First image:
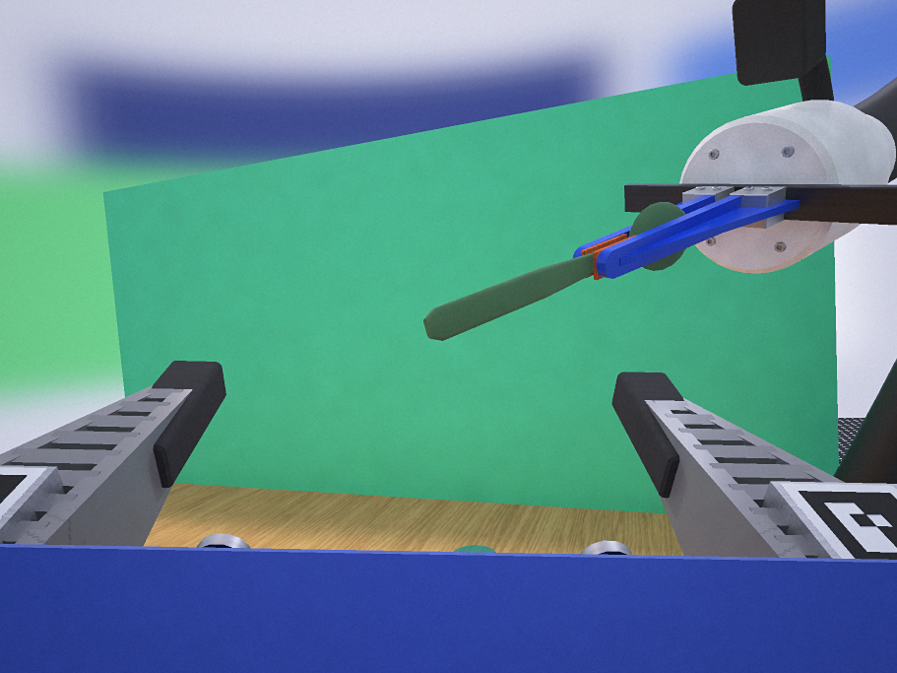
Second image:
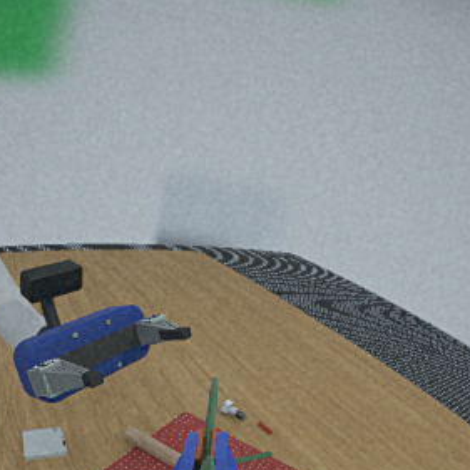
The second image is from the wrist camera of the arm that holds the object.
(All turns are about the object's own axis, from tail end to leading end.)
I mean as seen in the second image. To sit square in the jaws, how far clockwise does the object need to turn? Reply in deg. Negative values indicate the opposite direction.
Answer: -12.6
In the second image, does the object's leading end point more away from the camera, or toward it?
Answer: away
